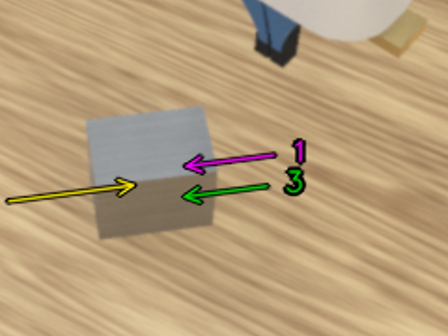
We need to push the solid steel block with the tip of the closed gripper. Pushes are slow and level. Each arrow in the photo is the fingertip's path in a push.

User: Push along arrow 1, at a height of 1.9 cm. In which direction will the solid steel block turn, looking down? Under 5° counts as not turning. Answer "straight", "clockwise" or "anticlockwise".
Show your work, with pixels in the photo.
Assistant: The push goes from (274, 155) to (186, 166).
In the photo, it goes mostly left.
The center of mass is at (150, 173).
The push's line passes through the center of mass.
Pushing left, through the center of mass, slides it with almost no turn.
Answer: straight
